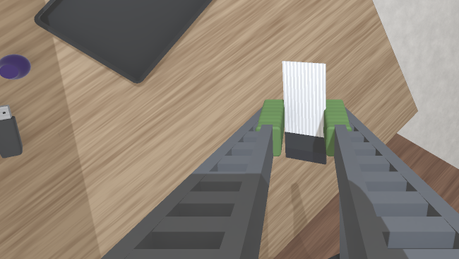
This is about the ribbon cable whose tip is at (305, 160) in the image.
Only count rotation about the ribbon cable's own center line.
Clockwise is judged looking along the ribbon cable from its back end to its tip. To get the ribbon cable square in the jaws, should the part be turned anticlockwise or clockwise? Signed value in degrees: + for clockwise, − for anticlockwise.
-21

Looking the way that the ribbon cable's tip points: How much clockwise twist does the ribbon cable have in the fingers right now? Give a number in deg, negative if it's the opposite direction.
21

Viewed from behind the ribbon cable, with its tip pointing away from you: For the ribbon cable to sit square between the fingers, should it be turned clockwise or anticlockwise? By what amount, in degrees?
Anticlockwise, 21°
